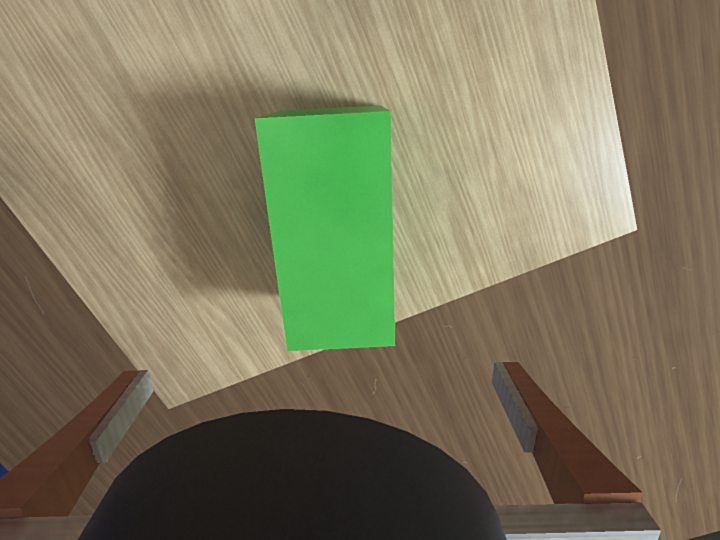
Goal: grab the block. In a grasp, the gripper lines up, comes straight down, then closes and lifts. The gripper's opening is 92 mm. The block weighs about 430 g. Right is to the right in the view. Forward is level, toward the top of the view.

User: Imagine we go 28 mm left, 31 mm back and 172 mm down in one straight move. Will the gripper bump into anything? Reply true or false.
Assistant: true
